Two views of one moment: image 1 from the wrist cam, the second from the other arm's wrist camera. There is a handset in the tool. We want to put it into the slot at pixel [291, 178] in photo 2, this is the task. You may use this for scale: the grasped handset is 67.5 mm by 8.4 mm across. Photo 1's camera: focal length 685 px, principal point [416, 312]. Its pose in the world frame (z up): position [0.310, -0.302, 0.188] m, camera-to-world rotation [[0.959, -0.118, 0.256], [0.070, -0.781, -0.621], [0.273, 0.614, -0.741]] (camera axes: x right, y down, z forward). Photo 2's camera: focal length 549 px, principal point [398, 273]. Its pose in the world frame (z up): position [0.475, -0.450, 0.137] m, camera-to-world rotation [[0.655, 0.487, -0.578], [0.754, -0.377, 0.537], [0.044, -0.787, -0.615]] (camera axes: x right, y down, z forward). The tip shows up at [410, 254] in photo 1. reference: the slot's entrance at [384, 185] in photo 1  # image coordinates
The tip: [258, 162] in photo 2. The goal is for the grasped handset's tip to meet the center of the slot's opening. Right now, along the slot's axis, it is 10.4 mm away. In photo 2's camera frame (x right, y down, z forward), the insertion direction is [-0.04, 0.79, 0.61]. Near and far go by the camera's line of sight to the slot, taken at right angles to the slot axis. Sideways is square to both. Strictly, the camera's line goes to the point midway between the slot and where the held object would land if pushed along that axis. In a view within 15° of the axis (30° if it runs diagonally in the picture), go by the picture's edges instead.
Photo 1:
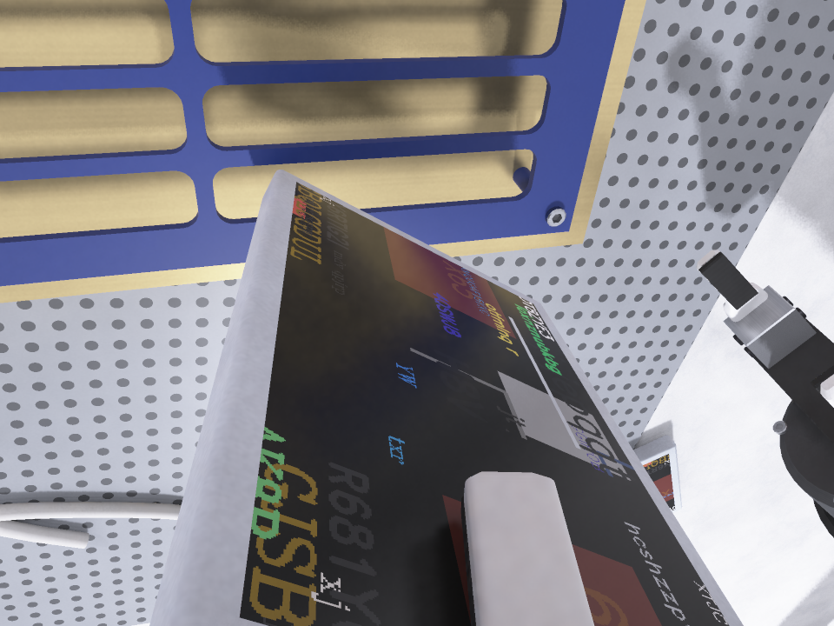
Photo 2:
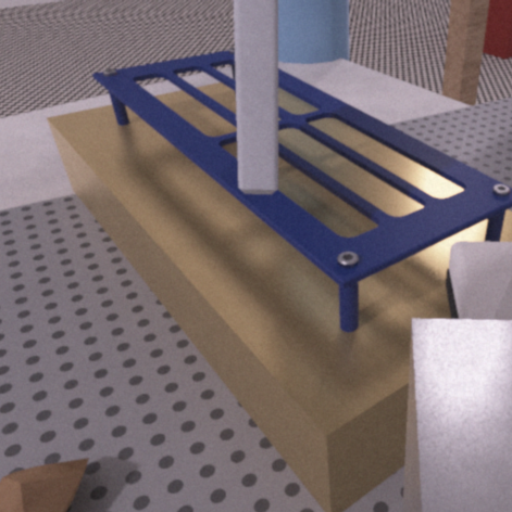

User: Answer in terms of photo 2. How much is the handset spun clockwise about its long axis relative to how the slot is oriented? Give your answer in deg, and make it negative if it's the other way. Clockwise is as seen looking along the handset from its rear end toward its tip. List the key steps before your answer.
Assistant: Across its tip, its midline runs from [247, 161] to [269, 162]
Matched to the slot, that would run from [249, 162] to [268, 161]
So it's rolled about 29° clockwise
Final answer: 29

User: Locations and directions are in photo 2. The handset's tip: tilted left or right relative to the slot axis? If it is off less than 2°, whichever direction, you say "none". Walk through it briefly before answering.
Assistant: Tip at [258, 162]
30 mm back along its center line: [257, 43]
If it were straight, that would be at [244, 48]
The difference has a component of 12.6 px right
At about 4.19 px/mm, that's 12.6 / 4.19 = 3.0 mm
Its rear end leans asin(3.0 / 30) = 6° that way, so its tip points left
Final answer: left

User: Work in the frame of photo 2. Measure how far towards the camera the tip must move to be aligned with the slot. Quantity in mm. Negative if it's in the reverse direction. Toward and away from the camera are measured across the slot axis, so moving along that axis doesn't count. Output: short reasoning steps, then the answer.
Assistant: Photo 2: tip at [258, 162], slot at [291, 178]
Photo 1: tip at [410, 254], slot at [384, 185]
Let g be the gap along the axis, d the offset away from photo 2's camera, and s the offset to the right in photo 2
s ≈ -8.5 mm
In photo 2 it looks 4.8 mm out along the axis: 0.88 g + 0.47 d + 0.01 s = 4.8
In photo 1 it looks 15.9 mm out along the axis: 0.52 g - 0.69 d - 0.5 s = 15.9
Solving: g = 10.4 mm, d = -9.1 mm
Final answer: -9.1

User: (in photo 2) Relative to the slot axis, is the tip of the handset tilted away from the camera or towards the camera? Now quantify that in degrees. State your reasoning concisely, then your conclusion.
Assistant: If it were straight, the handset would be seen about 64° from end-on
It's seen about 78° from end-on
Its rear end leans 78 - 64 = 14° away from the camera, so its tip points towards the camera
Final answer: 14° towards
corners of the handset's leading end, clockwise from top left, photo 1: [281, 173], [534, 304], [520, 323], [269, 197]
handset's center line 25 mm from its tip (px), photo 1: [424, 304]
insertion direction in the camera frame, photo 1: [-0.27, -0.61, 0.74]
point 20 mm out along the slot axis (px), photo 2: [285, 114]
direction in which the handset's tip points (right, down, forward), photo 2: [-0.09, 0.92, 0.39]
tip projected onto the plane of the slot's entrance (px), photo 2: [263, 195]
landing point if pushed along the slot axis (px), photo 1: [398, 229]
